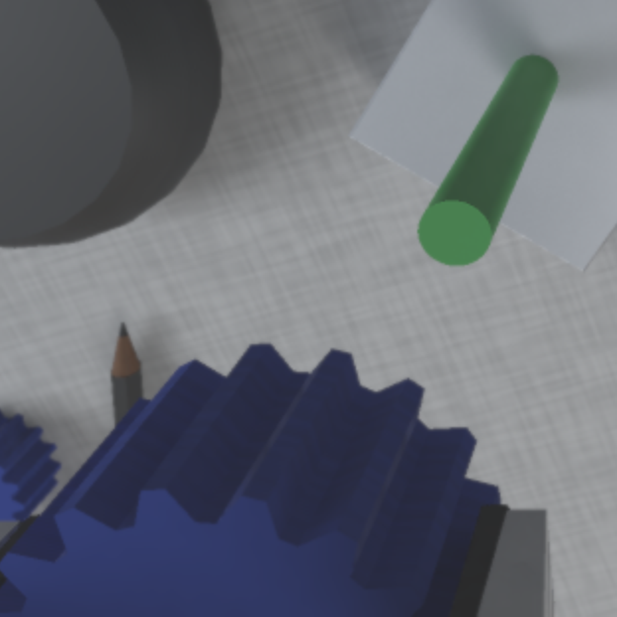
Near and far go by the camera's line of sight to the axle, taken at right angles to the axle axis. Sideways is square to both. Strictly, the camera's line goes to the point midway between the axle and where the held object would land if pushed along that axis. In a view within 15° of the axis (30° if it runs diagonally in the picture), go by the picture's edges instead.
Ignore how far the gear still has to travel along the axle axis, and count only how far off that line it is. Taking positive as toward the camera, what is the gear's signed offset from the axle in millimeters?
+5.0 mm
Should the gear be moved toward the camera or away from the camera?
away from the camera
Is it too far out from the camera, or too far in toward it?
Too far in toward the camera, 5.0 mm.
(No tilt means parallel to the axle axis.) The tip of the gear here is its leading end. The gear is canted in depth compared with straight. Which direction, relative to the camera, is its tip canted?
Toward the camera
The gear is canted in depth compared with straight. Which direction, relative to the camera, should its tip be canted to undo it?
Away from the camera
